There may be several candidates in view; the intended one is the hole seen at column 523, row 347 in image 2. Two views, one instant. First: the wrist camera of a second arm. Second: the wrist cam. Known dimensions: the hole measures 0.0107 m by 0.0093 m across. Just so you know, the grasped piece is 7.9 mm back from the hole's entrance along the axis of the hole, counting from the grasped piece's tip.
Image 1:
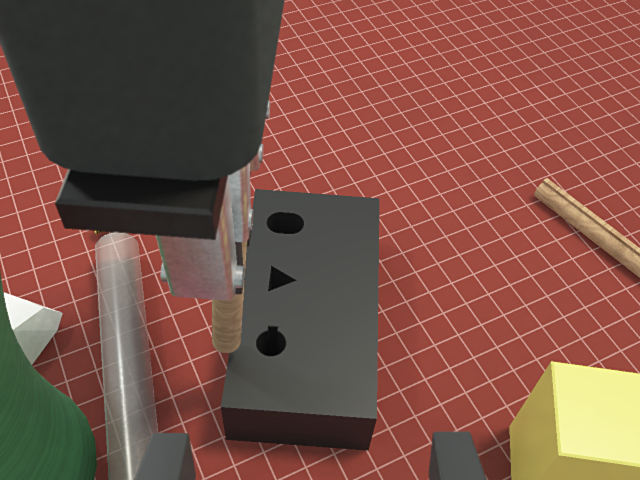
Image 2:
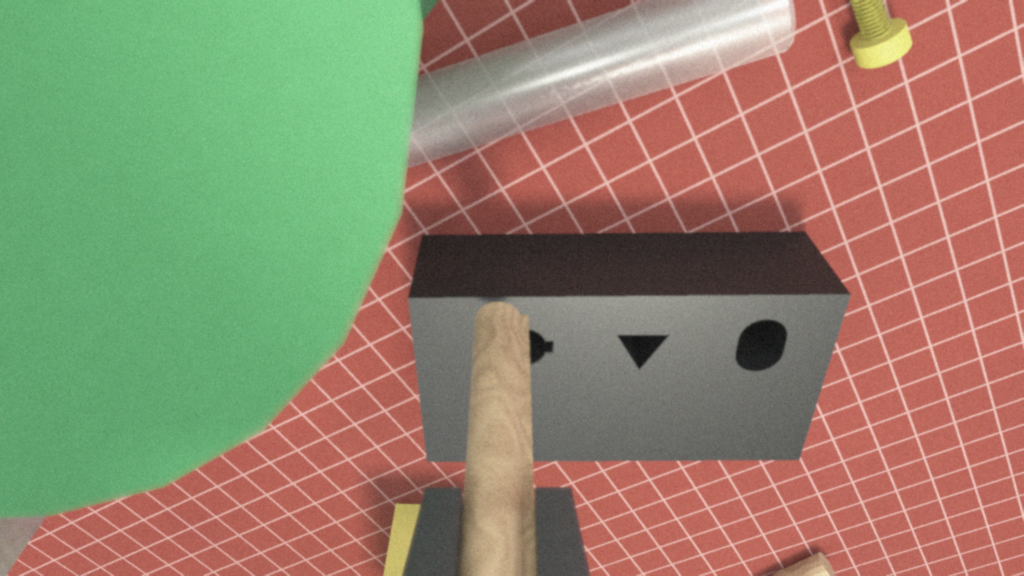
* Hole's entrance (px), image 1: (271, 342)
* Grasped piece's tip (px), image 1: (226, 340)
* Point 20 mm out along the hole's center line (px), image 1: (270, 309)
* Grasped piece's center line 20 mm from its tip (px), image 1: (227, 305)
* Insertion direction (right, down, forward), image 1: [-0.05, 0.62, 0.78]
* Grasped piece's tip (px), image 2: (498, 319)
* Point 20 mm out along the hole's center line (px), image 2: (524, 416)
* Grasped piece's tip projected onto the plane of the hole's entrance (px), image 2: (498, 295)
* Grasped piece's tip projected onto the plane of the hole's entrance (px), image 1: (228, 353)
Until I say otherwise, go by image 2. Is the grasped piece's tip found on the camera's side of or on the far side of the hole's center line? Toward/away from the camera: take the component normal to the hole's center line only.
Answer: Camera's side
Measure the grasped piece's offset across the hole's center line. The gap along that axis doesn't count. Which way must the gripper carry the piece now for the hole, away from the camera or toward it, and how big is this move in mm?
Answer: Away from the camera, 12.9 mm.
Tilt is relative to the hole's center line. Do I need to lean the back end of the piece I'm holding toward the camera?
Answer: Yes.
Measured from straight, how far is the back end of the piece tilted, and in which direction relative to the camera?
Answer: 4°, away from the camera
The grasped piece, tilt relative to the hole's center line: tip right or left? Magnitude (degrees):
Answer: 0 degrees
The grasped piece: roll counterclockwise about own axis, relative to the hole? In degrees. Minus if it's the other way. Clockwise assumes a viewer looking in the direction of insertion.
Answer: 0
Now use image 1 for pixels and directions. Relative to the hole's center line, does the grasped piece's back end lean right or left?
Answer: Right
